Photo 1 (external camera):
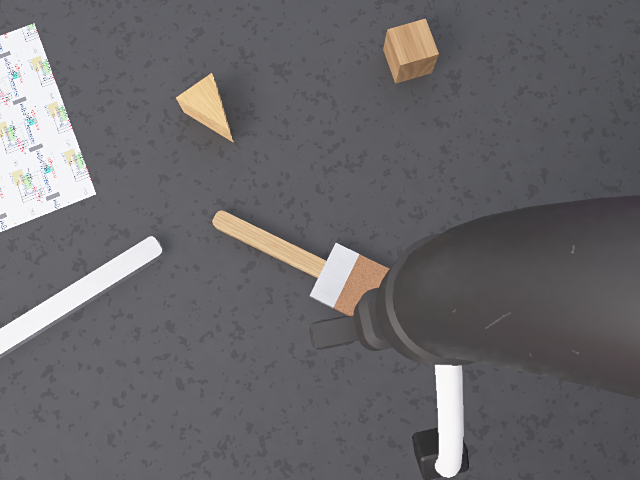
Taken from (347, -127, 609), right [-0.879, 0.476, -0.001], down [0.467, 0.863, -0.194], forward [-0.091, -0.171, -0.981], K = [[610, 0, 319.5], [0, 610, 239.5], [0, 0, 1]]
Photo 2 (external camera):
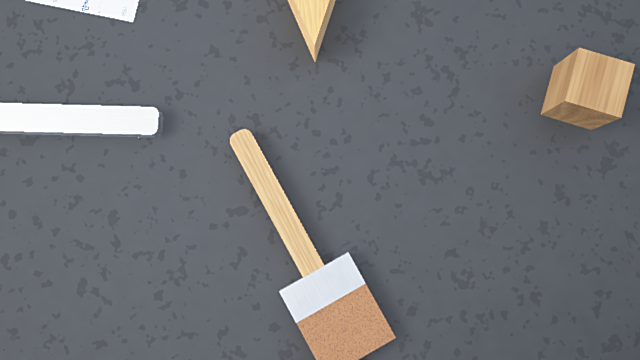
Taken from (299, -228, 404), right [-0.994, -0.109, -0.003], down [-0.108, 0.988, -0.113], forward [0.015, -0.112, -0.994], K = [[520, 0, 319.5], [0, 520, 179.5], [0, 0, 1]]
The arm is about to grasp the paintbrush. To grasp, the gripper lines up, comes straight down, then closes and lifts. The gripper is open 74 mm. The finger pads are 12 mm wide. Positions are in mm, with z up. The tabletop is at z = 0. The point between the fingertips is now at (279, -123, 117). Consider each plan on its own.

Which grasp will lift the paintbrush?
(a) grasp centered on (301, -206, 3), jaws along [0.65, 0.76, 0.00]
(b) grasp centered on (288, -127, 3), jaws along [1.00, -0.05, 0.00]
(a)

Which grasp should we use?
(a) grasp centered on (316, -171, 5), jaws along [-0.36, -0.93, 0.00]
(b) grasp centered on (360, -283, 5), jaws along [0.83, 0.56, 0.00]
(b)

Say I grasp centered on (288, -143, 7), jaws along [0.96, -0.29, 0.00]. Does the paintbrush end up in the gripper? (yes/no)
no
